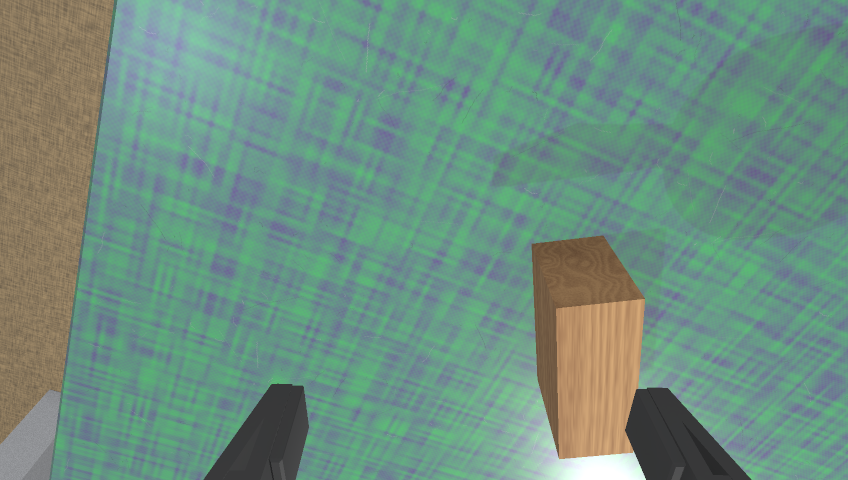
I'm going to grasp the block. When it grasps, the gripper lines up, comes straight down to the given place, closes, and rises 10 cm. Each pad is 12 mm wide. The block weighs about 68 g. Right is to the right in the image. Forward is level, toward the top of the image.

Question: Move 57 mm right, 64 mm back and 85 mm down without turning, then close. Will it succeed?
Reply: Yes.
